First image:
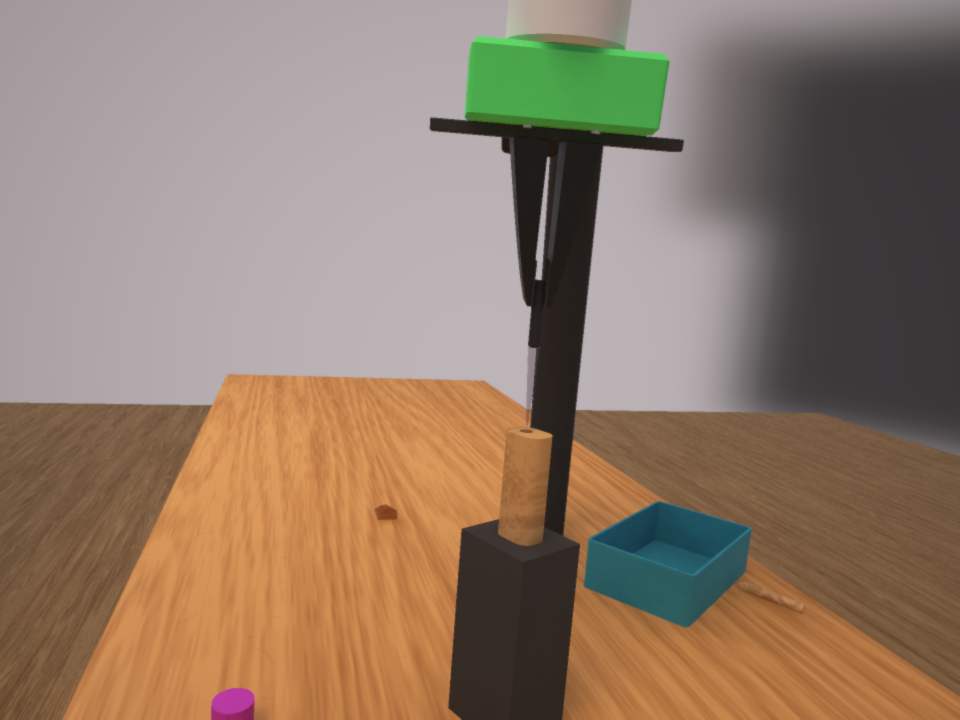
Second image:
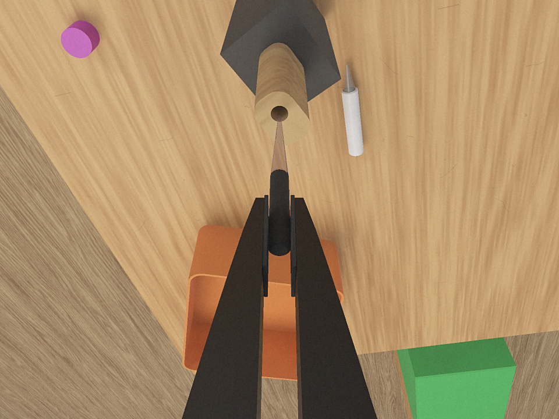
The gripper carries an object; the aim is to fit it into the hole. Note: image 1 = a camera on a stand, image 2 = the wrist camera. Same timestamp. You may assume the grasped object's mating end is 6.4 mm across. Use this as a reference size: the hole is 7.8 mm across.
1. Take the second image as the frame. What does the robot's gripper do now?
It's lined up and straight, so guide it straight in.
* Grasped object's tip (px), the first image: (526, 424)
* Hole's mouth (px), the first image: (526, 431)
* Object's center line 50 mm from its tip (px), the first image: (534, 337)
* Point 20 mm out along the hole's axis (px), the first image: (529, 396)
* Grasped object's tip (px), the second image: (279, 116)
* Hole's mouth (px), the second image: (279, 113)
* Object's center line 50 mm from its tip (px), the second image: (279, 184)
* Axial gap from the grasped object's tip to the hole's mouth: 3.8 mm
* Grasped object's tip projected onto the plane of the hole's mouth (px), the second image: (279, 112)
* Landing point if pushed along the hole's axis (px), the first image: (526, 431)
